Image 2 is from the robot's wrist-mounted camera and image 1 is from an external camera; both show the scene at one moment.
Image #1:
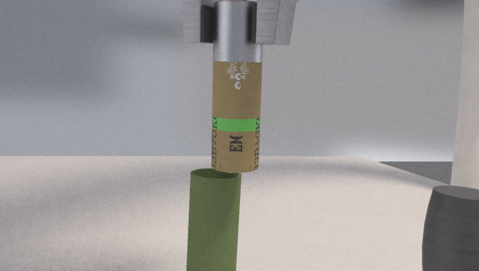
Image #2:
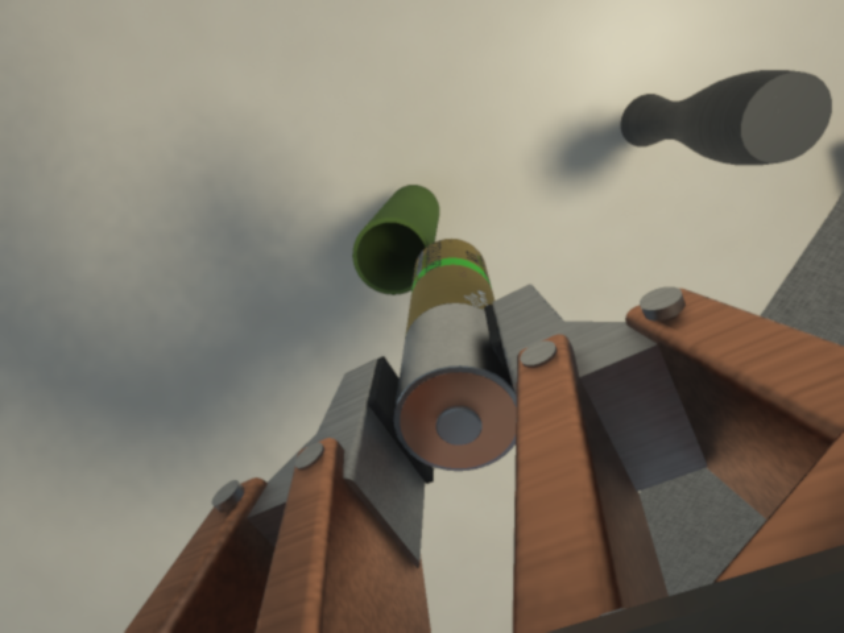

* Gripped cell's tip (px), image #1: [234, 167]
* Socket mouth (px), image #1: [216, 173]
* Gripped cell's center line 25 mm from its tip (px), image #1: [236, 111]
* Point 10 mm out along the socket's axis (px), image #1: [217, 152]
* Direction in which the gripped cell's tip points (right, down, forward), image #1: [-0.03, 0.98, 0.18]
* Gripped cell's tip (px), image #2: [450, 272]
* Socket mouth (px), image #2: [391, 257]
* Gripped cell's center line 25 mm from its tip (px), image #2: [452, 307]
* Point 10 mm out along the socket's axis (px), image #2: [387, 266]
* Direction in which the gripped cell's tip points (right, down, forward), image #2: [0.04, -0.43, 0.90]
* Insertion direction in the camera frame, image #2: [0.07, -0.37, 0.93]
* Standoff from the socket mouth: 6.7 mm
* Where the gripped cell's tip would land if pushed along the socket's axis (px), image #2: [450, 266]
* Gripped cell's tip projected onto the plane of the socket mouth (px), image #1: [234, 181]

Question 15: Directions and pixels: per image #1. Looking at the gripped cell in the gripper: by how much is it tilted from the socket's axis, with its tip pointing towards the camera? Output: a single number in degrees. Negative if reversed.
-3

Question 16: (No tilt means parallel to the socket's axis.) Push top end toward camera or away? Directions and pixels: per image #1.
away

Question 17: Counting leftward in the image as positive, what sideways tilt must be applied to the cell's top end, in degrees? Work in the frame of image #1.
-2°

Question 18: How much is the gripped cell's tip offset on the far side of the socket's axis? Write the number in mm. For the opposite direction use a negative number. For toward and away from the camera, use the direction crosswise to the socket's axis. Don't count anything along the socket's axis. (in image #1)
-16.1

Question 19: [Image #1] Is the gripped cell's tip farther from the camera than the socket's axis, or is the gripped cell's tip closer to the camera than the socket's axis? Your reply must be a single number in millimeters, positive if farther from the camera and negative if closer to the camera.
-16.1

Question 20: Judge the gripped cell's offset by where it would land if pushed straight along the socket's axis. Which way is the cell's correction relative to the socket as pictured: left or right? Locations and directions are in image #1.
Left

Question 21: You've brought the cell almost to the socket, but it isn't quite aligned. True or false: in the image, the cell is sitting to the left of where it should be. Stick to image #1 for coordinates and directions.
False

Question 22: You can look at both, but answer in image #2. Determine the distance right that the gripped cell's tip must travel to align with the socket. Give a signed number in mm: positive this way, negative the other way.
-18.1

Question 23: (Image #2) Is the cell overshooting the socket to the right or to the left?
right
